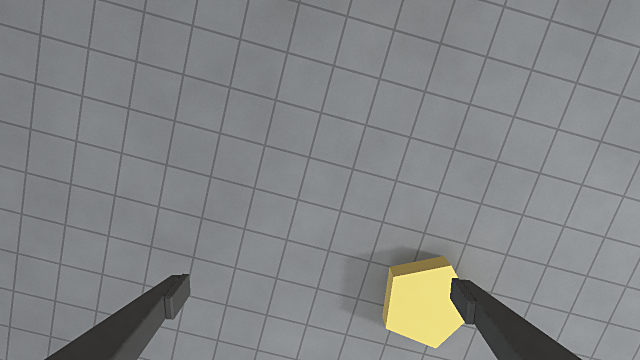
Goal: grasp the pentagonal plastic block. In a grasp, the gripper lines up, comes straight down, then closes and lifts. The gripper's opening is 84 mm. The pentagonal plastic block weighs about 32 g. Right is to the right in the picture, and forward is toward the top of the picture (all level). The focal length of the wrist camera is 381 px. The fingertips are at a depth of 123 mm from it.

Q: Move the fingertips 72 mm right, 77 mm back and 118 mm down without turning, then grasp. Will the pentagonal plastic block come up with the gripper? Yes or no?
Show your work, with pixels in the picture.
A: Open fingertips: [366, 303] and [492, 305]
Their height above the table: 9 mm
Way in: clear.
The fingers overlap it by 6 mm from their tips.
Width at the pads: 56 mm
Once gripped, the pads press on it head-on.
Weight: about 32 g
Center of mass: [425, 300], 4 mm horizontally from the middle of where it's gripped
The pads can hold that.
Answer: Yes

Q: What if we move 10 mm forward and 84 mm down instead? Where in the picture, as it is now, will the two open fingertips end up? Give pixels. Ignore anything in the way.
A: [242, 190] and [400, 192]

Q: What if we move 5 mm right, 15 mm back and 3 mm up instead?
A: [205, 330] and [464, 335]

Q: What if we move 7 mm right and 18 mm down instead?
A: [226, 260] and [454, 264]

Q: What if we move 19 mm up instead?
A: [167, 316] and [472, 321]
